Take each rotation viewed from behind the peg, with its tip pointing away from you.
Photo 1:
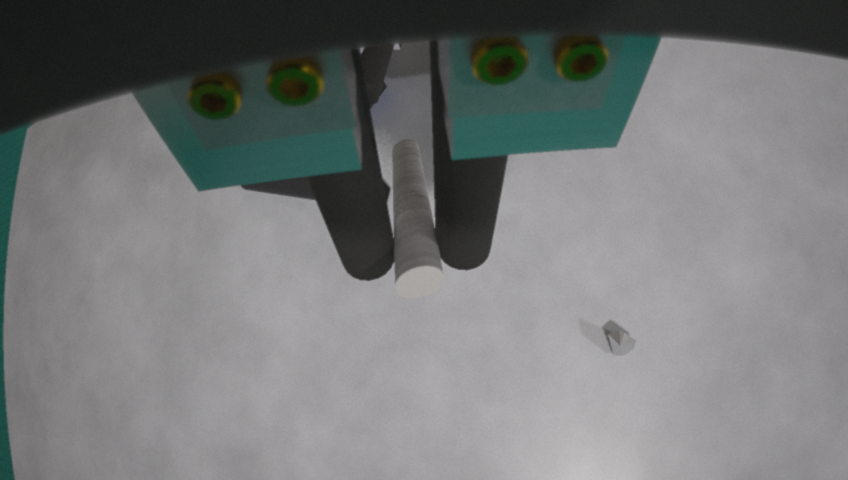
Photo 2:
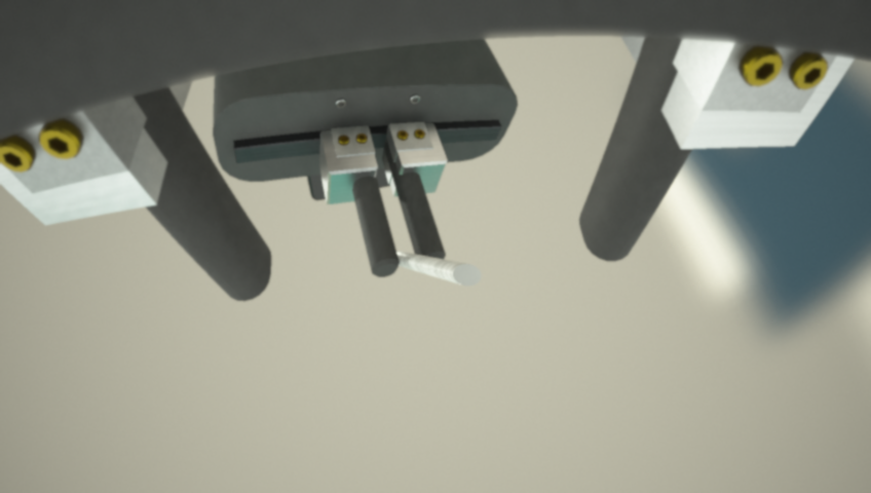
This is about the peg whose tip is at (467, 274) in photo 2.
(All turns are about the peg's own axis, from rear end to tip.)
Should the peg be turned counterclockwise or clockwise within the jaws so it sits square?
Clockwise
